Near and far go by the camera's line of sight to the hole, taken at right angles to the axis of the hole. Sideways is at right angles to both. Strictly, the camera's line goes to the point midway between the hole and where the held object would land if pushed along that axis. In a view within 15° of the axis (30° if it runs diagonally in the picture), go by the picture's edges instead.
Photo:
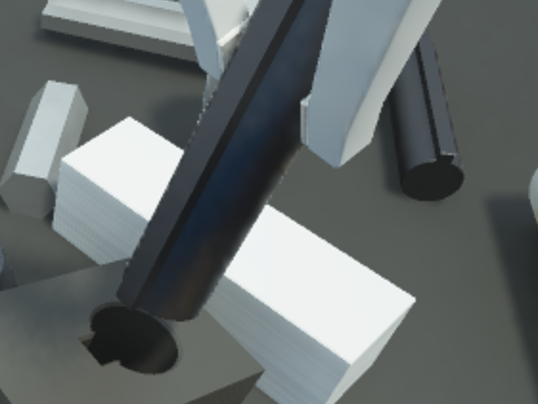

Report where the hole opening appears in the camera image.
(135, 336)
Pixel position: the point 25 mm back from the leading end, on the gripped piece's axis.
(200, 222)
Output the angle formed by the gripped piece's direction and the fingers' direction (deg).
41.2
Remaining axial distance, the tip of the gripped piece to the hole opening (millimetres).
19 mm
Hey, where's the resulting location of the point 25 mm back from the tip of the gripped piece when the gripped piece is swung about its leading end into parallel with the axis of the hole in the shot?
(199, 222)
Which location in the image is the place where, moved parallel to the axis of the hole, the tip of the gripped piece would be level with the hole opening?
(137, 337)
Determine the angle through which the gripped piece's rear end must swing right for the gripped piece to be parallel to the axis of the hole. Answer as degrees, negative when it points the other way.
-0.1
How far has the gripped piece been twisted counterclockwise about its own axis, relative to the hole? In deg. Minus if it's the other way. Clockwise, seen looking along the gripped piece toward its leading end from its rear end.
0.0
